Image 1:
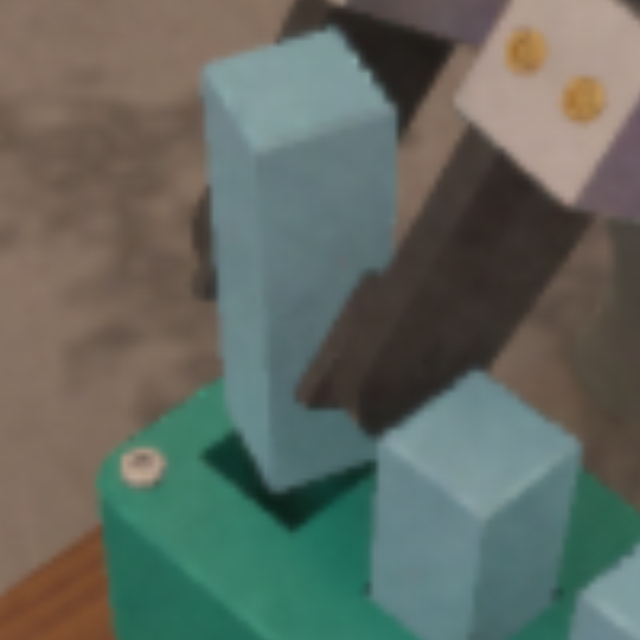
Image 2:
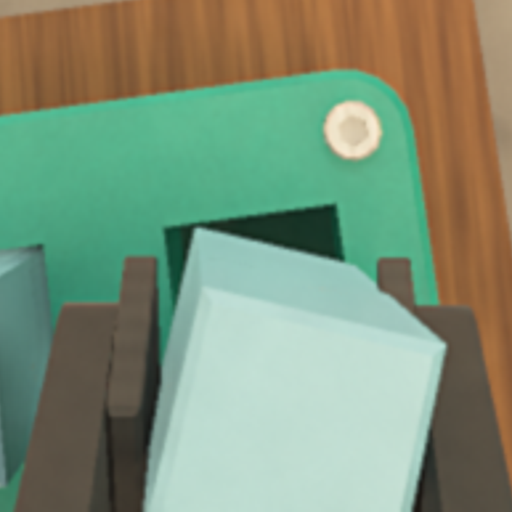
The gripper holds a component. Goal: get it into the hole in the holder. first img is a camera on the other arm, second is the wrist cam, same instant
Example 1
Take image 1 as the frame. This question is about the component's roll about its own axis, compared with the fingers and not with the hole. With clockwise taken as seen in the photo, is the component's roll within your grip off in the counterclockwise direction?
No
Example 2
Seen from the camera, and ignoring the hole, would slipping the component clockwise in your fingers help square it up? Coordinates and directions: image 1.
No
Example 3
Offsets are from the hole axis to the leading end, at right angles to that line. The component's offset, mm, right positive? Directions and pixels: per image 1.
1.5 mm
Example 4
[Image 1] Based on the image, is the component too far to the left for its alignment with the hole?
No
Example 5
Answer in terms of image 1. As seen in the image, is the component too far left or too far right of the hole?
Too far right
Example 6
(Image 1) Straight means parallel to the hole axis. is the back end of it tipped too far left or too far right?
left
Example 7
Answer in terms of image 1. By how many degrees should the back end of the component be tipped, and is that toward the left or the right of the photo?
2.0°, toward the right.
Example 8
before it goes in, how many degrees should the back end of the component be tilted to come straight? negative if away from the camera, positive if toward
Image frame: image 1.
+2.5°
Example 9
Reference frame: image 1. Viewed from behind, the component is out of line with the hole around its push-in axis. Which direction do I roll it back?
Counterclockwise
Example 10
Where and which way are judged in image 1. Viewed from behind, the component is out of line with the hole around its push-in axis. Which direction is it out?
Clockwise
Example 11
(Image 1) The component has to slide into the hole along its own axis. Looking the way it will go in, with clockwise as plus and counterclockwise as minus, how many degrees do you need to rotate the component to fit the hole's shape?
-21.2°
